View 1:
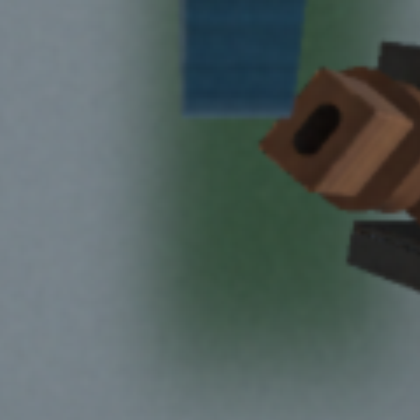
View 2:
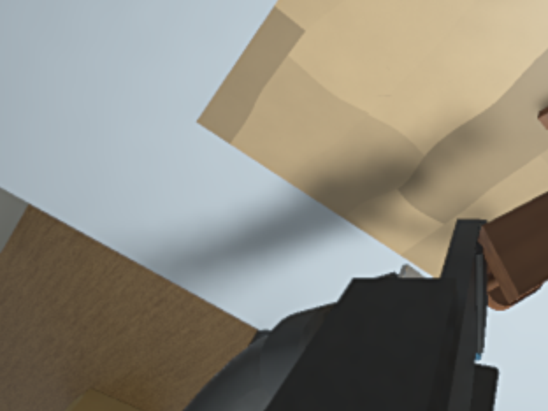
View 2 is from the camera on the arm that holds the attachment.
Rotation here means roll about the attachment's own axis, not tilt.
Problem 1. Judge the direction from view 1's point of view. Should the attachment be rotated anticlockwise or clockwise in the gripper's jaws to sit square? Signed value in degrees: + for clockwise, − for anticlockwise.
-29
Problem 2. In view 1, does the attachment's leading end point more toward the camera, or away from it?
toward
